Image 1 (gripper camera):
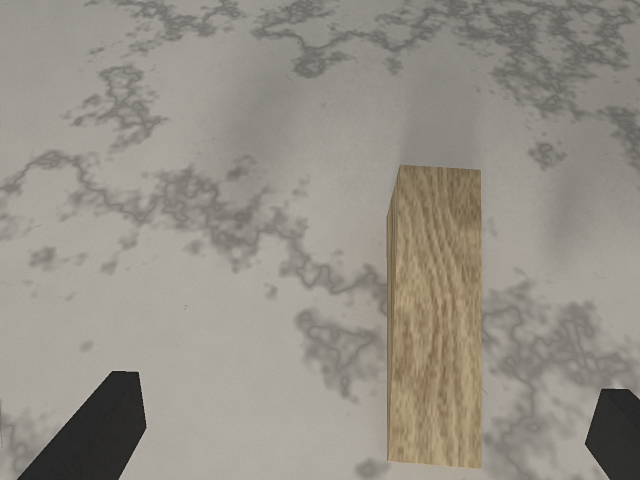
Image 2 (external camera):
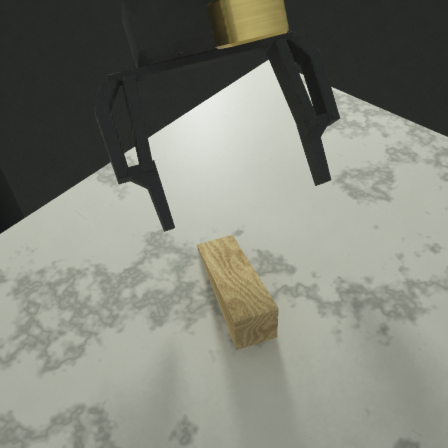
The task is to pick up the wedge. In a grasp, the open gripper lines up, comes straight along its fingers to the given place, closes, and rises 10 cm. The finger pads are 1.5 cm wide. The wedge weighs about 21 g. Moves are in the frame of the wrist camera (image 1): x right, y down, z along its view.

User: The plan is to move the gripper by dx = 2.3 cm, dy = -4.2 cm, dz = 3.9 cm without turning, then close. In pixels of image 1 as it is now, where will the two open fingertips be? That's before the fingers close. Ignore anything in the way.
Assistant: (268, 217) and (584, 227)

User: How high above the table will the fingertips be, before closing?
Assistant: 2.2 cm

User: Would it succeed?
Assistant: Yes
